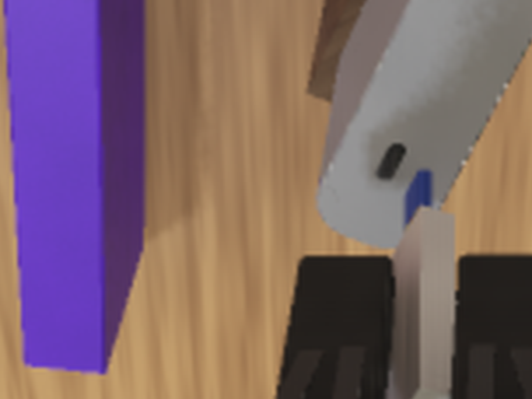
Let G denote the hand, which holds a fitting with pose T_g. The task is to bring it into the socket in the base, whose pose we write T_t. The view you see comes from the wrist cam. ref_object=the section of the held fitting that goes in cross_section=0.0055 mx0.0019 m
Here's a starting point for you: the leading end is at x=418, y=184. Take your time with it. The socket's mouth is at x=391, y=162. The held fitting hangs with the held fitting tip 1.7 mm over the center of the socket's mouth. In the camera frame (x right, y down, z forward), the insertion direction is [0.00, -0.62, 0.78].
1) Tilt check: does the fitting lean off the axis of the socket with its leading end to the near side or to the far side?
near side
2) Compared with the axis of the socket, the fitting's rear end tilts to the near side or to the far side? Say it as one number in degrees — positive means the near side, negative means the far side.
-9
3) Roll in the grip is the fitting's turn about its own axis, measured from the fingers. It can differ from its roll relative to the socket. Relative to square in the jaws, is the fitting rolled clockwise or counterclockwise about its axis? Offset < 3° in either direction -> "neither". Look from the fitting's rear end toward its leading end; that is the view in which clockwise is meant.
clockwise
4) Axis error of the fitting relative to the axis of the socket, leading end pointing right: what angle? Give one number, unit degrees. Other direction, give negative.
-3
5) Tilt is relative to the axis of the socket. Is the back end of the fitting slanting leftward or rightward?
It slants rightward.
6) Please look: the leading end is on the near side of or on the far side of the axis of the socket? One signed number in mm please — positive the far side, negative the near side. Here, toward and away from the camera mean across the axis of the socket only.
2
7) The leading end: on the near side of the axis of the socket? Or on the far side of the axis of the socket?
far side
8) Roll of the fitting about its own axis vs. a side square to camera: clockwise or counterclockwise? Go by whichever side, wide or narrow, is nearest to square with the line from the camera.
clockwise
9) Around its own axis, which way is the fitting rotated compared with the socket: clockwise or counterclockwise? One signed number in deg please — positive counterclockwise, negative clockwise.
0
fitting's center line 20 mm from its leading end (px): x=417, y=312
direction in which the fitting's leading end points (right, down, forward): [-0.04, -0.74, 0.67]
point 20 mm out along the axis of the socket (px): x=379, y=266
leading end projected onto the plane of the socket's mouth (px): x=419, y=176
